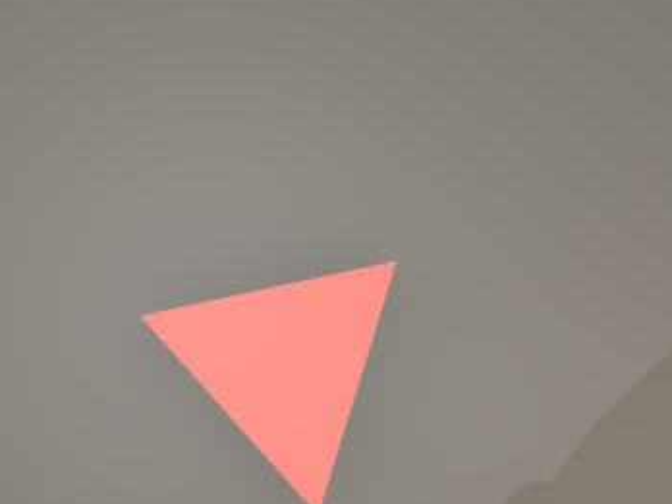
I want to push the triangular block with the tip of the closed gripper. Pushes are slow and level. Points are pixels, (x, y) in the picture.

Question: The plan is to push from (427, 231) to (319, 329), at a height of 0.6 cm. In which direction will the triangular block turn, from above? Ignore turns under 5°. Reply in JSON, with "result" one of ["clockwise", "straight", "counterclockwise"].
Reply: {"result": "straight"}
